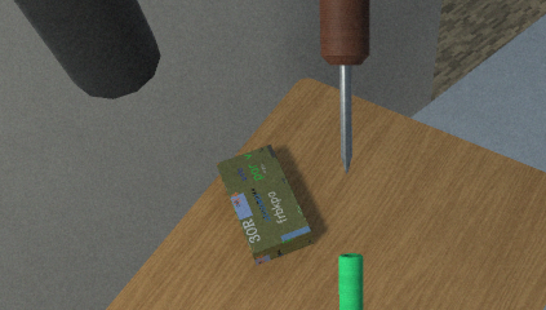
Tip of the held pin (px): (346,173)
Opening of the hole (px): (350,255)
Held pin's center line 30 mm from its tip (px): (344,37)
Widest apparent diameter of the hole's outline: 13 px
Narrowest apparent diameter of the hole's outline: 3 px
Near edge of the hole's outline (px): (350,256)
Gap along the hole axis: 19.6 mm
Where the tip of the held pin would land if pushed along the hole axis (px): (347,253)

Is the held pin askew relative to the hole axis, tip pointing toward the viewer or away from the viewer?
Away

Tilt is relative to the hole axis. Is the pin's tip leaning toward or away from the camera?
It's leaning away from the camera.

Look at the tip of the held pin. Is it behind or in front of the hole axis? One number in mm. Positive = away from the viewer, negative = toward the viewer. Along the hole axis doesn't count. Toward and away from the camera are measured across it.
2.2
